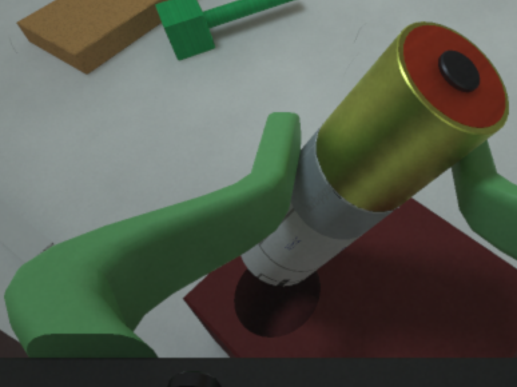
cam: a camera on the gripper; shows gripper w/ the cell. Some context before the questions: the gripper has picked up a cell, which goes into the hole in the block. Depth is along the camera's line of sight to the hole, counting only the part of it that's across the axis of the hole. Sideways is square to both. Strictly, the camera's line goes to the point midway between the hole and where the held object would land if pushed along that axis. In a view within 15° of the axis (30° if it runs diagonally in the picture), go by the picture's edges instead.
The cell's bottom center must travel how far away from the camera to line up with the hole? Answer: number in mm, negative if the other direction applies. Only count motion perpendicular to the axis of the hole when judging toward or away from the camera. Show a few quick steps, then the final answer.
Bottom at [280, 241], hole at [277, 291]
Gap along the axis ≈ 16.9 mm
Pushed straight in, it lands at [291, 272]
Its miss has a component of 11.0 px away from the camera
Scale that way ≈ 3.58 px/mm
Offset = 11.0 / 3.58 = 3.1 mm
Final answer: -3.1

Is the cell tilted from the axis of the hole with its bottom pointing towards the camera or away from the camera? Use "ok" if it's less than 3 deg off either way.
away

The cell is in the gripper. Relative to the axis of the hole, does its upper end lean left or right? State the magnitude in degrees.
right, 27 deg
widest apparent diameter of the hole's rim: 92 px
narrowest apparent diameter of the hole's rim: 79 px
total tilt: 33 deg
